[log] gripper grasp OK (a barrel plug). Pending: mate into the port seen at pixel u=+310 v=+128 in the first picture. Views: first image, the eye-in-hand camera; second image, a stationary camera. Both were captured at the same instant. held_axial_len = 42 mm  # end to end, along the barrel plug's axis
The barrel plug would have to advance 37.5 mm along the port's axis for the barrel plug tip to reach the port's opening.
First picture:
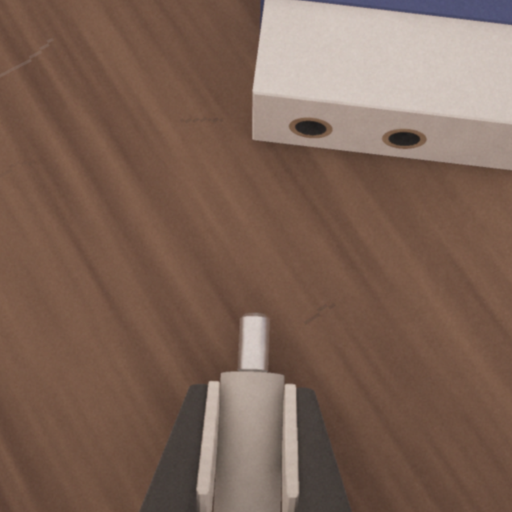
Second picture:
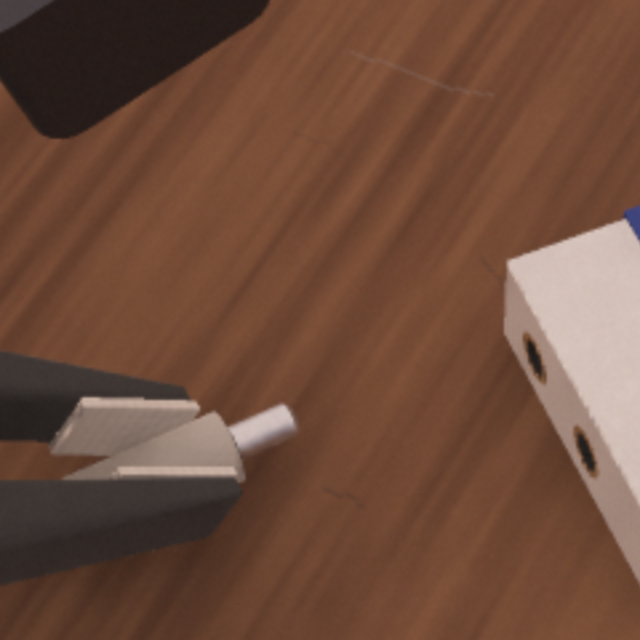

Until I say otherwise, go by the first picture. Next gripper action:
Swing the barrel plug's rear end 4 degrees to the left, pivoting on its tip. Move the barrel plug 6.5 mm to the right and 2.7 mm toward the viewer. Then guide it straight in.
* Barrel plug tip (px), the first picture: (255, 314)
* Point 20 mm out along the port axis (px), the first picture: (300, 224)
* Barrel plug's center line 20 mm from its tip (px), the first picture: (250, 426)
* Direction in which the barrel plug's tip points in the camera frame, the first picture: [0.03, -0.96, 0.27]
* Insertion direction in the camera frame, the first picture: [0.11, -0.96, 0.27]
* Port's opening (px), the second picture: (534, 358)
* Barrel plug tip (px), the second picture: (293, 417)
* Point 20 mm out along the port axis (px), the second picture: (415, 401)
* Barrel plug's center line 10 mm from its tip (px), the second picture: (234, 443)
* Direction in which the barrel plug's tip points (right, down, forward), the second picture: [0.88, -0.38, 0.28]
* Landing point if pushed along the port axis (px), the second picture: (517, 336)
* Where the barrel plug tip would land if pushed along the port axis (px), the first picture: (277, 130)
